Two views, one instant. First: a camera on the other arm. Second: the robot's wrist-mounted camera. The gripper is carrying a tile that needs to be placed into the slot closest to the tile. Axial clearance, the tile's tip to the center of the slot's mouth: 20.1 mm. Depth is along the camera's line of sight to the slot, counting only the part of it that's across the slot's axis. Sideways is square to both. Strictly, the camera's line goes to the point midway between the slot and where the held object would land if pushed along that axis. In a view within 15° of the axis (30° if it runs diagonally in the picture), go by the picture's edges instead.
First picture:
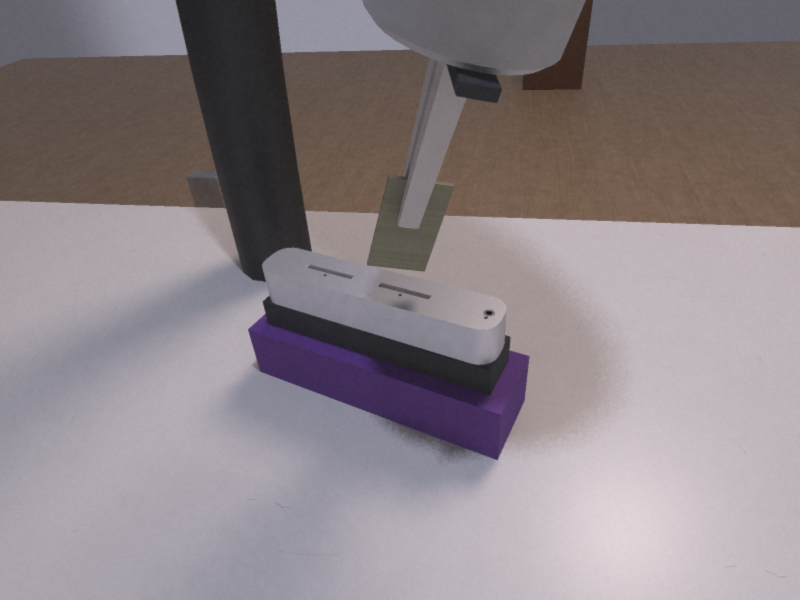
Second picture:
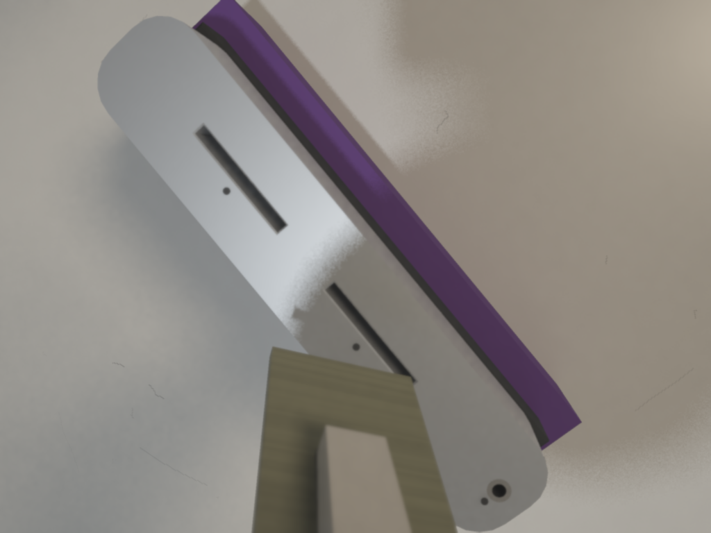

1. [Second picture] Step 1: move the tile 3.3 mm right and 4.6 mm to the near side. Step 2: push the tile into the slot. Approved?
No. Tilt the tile's rear end 16° left and 9° to the near side, pivoting on its tip. Twist it 33° clockwise, as seen from its rear end. Then make that move, and slide it straight in.
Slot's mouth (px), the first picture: (403, 290)
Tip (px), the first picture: (396, 267)
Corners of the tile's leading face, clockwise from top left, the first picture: (366, 262), (424, 268), (424, 272), (367, 265)
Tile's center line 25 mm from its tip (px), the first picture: (405, 233)
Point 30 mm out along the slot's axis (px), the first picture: (401, 247)
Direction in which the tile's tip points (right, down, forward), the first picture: [-0.21, 0.67, 0.71]
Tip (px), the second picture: (341, 366)
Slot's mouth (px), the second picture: (370, 335)
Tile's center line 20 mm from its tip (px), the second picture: (346, 417)
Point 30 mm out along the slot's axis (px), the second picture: (357, 367)
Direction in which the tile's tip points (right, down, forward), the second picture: [-0.08, -0.37, 0.93]
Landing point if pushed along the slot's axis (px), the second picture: (352, 345)
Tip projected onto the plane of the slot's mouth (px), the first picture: (398, 295)
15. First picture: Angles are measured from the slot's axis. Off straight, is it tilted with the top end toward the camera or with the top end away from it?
Top toward
